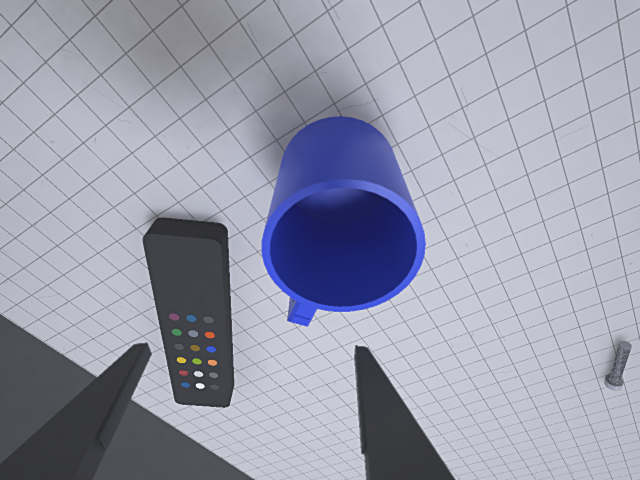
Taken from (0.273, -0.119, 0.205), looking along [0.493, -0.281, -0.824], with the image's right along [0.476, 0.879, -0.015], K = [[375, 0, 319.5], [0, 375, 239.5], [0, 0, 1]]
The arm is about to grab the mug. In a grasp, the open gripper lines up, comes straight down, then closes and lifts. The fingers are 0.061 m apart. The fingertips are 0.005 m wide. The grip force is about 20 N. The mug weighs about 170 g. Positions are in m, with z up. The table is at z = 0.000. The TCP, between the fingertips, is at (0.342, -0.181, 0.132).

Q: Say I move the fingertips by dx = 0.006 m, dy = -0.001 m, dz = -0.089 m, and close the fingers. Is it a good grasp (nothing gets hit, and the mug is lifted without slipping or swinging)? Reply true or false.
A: true
